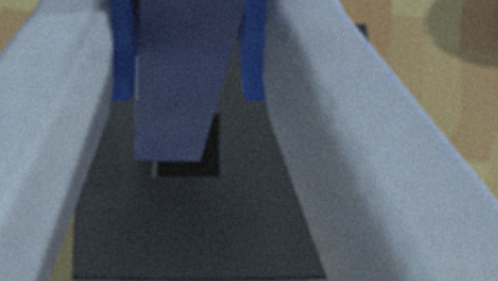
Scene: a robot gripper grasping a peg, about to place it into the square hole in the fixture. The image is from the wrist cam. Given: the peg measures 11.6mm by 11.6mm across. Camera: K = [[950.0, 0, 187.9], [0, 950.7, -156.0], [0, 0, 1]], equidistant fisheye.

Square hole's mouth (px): (188, 145)
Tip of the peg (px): (167, 129)
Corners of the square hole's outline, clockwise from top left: (156, 115), (219, 115), (220, 176), (155, 175)
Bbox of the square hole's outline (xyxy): [155, 115, 220, 176]
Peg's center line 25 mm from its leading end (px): (173, 85)
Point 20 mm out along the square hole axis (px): (190, 114)
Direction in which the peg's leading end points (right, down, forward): [-0.06, 0.55, 0.83]
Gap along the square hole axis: 6.4 mm
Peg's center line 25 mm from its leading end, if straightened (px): (167, 85)
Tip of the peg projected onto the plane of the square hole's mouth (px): (167, 139)
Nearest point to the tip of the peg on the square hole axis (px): (188, 136)
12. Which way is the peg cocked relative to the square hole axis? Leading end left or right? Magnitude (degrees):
2° left
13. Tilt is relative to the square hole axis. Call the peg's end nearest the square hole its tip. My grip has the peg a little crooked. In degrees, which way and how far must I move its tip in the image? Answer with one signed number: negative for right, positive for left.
-2°
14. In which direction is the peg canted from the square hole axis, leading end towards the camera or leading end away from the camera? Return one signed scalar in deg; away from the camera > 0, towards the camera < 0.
0
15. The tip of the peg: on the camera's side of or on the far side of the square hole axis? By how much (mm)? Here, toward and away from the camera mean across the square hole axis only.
1.1 mm to the far side
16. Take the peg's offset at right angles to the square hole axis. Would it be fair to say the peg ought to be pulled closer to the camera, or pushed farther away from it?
pulled
